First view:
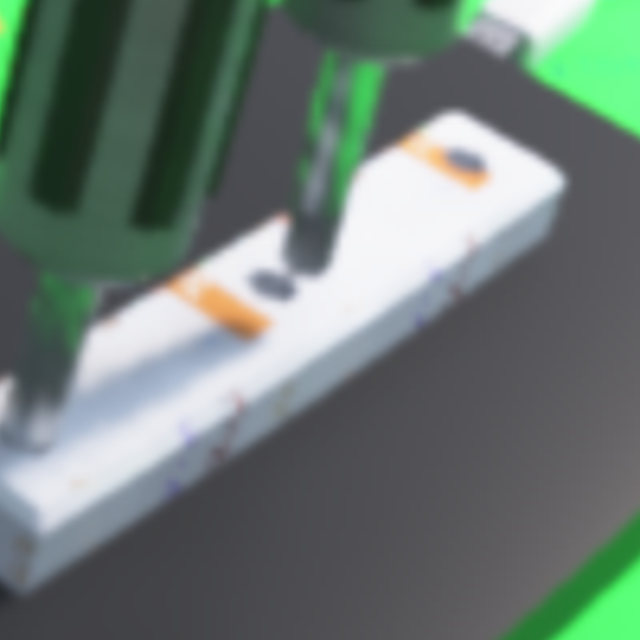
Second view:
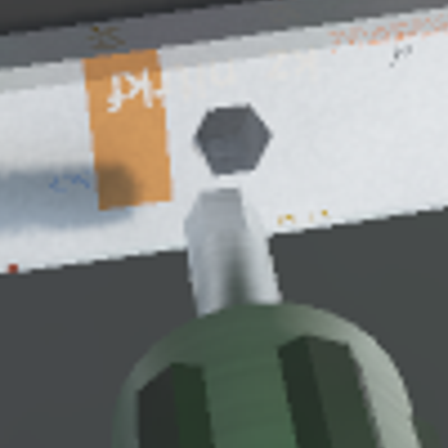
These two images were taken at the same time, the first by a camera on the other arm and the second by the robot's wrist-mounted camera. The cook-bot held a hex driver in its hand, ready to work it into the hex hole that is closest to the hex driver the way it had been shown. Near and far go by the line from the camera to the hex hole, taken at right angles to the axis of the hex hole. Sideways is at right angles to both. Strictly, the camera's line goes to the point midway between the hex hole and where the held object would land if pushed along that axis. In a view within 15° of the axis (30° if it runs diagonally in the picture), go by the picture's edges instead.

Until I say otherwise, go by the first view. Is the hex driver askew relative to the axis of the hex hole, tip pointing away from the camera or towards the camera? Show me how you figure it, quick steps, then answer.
If it were straight, the hex driver would be seen about 58° from end-on
It's seen about 53° from end-on
Its back end leans 58 - 53 = 5° towards the camera, so its tip points away from the camera
=> away

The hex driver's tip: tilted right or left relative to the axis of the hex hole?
right

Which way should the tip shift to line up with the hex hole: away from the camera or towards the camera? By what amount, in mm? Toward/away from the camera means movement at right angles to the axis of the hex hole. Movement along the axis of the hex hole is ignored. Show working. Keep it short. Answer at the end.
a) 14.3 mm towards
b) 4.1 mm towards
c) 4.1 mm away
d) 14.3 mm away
The first view: tip at (304, 265), hex hole at (272, 285)
The second view: tip at (221, 217), hex hole at (231, 140)
Let g be the gap along the axis, d the offset away from the first view's camera, and s the offset to the right in the first view
s ≈ 3.0 mm
In the first view it looks 3.5 mm out along the axis: 0.84 g + 0.54 d = 3.5
In the second view it looks -3.7 mm across the axis (right is positive): 0.99 d + 0.12 s = -3.7
Solving: g = 6.8 mm, d = -4.1 mm
=> c

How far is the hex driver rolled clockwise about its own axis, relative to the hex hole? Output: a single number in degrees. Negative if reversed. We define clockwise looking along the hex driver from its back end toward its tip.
0

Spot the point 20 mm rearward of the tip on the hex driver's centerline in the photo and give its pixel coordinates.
(338, 132)

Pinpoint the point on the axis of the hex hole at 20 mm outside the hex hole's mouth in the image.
(314, 150)

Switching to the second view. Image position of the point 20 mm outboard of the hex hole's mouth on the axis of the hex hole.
(273, 231)

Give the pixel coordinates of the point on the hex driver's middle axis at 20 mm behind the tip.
(240, 320)

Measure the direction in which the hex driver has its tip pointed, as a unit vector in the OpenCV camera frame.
[-0.04, -0.27, 0.96]

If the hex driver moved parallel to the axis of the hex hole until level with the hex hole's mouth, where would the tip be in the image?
(209, 187)

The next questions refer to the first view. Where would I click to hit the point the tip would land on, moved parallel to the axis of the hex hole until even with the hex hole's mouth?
(289, 309)
